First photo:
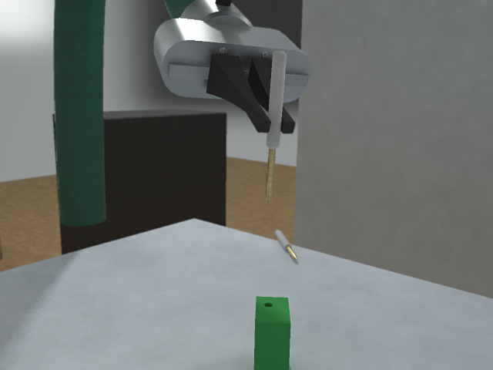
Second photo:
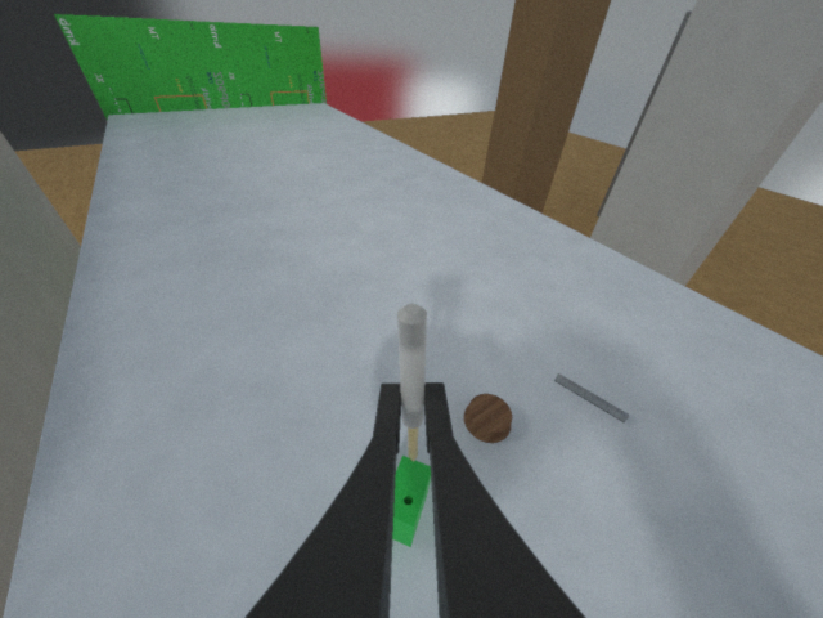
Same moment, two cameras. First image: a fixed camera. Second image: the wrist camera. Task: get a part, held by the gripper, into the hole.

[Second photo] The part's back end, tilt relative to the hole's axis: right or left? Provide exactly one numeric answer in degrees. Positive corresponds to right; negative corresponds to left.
-3
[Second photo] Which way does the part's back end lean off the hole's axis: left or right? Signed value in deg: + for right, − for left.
-3
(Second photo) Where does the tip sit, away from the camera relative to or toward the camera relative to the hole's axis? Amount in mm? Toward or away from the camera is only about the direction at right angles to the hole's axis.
Toward, 6 mm
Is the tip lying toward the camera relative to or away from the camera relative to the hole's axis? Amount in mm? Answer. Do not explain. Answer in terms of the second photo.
Toward, 6 mm
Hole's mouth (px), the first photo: [268, 304]
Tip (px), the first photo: [268, 203]
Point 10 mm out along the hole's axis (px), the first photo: [268, 291]
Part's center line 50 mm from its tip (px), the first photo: [274, 128]
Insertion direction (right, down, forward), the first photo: [-0.02, 0.98, 0.21]
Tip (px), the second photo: [413, 461]
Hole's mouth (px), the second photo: [408, 499]
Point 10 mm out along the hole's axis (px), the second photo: [408, 493]
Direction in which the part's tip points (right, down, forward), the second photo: [0.01, 0.75, 0.66]
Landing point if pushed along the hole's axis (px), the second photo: [407, 511]
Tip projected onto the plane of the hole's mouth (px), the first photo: [265, 300]
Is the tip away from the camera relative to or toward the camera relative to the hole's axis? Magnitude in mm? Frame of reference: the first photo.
Away, 6 mm
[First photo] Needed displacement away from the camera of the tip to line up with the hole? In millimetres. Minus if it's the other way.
-6
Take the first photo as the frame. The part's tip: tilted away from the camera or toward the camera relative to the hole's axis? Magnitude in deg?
Toward, 1°
